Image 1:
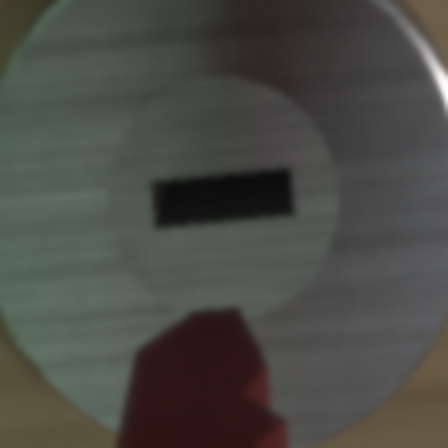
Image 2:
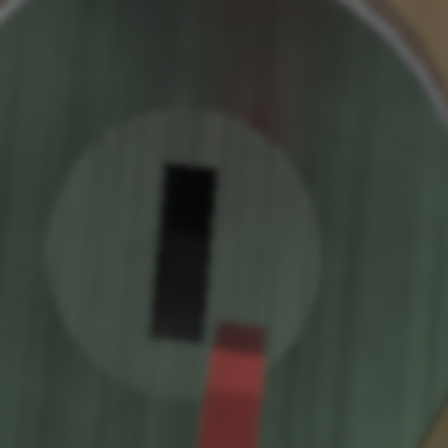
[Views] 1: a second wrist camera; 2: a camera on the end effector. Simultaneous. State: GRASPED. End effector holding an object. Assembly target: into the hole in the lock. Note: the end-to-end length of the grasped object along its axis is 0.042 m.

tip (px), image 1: (218, 330)
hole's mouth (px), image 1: (222, 197)
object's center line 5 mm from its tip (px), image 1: (211, 393)
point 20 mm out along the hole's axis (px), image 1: (190, 446)
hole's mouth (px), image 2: (183, 252)
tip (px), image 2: (239, 350)
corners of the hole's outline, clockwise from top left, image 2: (163, 161), (218, 166), (204, 344), (148, 338)
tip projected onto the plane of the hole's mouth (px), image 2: (247, 261)
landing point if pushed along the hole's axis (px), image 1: (226, 254)
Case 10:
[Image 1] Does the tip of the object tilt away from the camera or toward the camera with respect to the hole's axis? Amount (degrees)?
away, 1°
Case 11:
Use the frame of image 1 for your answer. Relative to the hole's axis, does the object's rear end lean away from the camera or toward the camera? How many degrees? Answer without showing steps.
toward, 1°
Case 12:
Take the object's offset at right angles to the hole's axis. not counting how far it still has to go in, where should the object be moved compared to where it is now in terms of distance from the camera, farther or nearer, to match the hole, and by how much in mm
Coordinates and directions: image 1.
nearer, 3 mm
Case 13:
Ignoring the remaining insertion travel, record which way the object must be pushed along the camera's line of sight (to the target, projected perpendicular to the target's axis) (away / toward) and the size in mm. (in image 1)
Toward, 3 mm
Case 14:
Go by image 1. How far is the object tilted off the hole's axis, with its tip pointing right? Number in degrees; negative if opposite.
0
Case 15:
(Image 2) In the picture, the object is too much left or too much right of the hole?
Too much right
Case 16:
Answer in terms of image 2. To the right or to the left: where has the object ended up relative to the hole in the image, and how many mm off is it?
To the right, 3 mm
